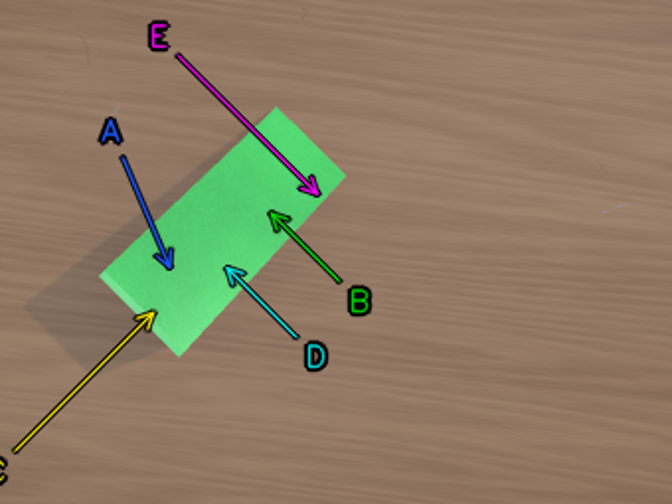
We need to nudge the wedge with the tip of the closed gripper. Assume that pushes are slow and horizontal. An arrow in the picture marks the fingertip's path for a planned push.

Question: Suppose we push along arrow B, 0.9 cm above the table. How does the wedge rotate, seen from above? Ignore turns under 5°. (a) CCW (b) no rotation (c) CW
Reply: a
